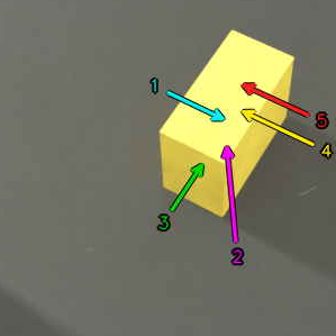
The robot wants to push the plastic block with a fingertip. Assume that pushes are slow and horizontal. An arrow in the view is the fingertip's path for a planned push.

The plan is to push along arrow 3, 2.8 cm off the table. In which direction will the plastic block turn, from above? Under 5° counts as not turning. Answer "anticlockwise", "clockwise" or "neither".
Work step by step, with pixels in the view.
The push goes from (172, 209) to (201, 165).
In the view, it goes mostly up.
The center of mass is at (227, 123). Projected to the push's height, it's at (227, 128).
The push's line passes through the center of mass.
Pushing up, through the center of mass, slides it with almost no turn.
Answer: neither
